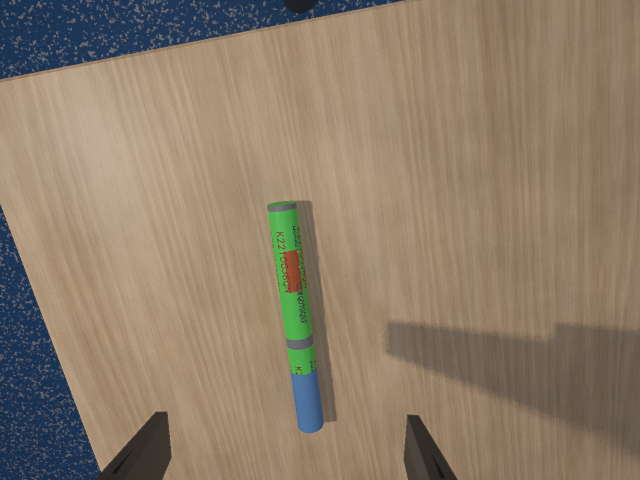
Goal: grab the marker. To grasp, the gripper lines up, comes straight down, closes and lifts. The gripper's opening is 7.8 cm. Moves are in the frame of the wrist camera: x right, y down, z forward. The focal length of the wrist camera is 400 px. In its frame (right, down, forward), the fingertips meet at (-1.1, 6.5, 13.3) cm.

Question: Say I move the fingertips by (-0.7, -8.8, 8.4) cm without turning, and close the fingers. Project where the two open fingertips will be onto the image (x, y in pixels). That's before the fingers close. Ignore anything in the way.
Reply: (216, 197) and (359, 199)

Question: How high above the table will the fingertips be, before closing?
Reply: 0.7 cm

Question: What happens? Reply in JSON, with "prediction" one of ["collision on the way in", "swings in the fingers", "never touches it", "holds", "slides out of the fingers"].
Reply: {"prediction": "holds"}

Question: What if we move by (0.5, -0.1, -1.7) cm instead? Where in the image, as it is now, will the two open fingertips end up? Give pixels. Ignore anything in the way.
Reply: (163, 458) and (434, 462)

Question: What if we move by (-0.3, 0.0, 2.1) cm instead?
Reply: (182, 407) and (385, 410)

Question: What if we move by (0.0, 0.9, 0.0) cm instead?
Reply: (169, 461) and (405, 464)

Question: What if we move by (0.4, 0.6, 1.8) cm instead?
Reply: (199, 427) and (406, 430)
